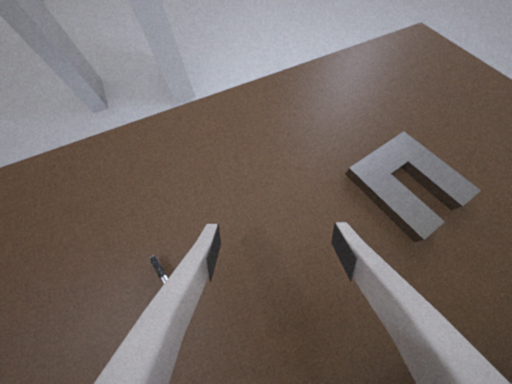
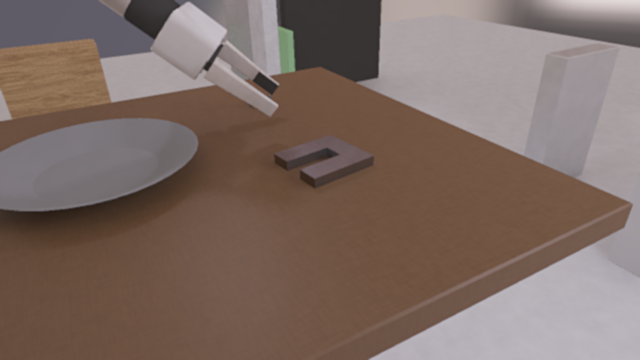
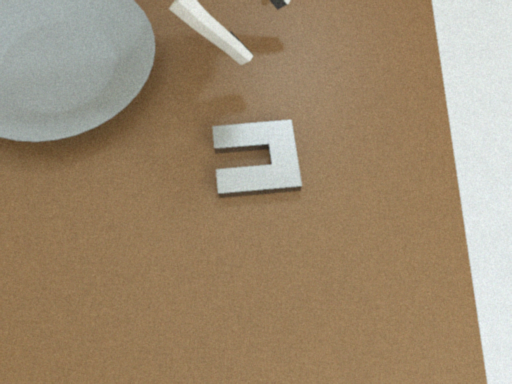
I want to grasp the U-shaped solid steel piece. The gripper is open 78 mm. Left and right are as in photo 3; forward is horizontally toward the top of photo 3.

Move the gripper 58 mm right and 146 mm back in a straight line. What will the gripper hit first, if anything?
Nothing
